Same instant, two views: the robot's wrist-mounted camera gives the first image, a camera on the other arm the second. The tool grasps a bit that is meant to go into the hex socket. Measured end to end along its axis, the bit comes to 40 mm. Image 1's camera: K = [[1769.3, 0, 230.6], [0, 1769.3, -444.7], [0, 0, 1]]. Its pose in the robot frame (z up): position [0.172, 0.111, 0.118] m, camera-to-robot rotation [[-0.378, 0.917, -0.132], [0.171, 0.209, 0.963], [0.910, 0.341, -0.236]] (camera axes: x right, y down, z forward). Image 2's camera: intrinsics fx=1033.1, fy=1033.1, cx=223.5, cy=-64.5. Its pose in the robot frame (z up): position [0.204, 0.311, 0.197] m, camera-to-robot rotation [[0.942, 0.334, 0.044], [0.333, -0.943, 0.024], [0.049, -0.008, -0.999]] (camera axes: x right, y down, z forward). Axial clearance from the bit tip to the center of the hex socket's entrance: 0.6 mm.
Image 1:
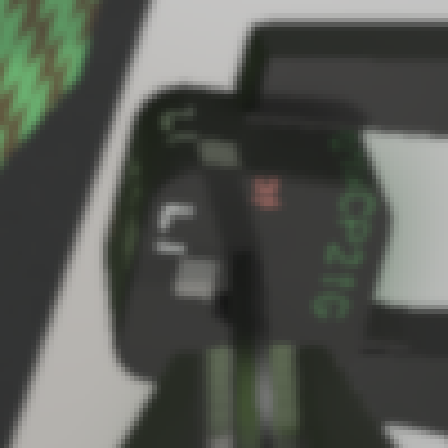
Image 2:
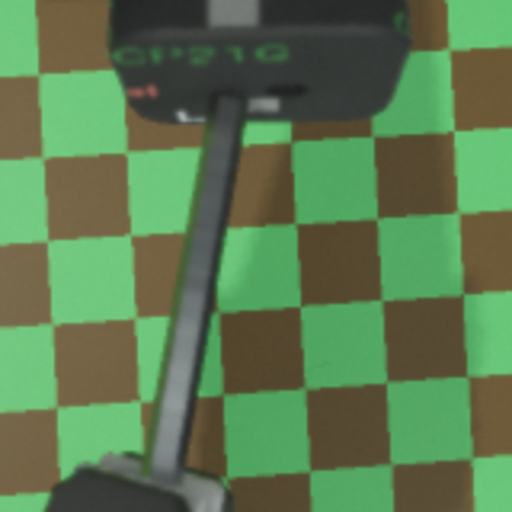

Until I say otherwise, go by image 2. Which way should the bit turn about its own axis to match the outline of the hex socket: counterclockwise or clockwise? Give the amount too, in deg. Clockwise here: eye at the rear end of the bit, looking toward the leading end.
Hard to tell from this view: probably between 18° clockwise and 12° counterclockwise. A closer look or another angle would help.
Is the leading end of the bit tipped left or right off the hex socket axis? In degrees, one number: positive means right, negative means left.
11
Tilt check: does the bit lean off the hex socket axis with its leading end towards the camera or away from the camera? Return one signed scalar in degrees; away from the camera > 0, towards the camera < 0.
-10
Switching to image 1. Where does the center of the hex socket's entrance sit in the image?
[231, 306]
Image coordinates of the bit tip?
[246, 265]
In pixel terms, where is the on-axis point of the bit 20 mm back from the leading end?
[250, 356]
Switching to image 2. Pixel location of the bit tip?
[230, 96]
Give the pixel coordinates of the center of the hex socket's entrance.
[286, 90]
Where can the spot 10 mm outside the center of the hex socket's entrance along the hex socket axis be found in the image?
[290, 200]
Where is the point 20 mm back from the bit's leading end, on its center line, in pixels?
[189, 324]
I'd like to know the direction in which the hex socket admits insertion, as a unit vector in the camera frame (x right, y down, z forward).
[-0.01, -0.90, 0.44]
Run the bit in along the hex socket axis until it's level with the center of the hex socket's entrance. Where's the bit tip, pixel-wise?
[230, 91]
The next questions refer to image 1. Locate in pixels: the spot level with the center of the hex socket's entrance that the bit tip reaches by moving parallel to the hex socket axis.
[245, 262]
